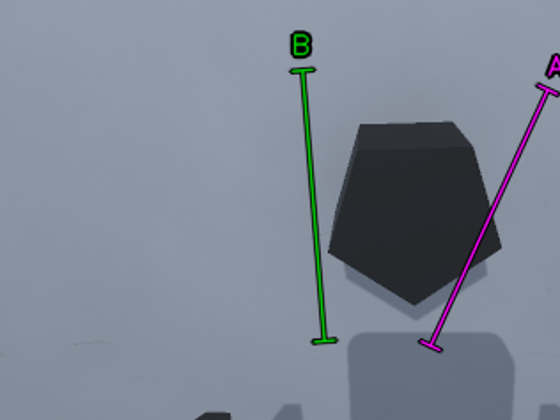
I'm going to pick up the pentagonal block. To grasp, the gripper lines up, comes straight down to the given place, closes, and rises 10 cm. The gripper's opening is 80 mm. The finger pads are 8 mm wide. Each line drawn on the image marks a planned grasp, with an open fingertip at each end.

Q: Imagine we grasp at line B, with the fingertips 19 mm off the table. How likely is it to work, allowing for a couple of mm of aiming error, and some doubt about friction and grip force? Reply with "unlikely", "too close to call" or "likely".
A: unlikely
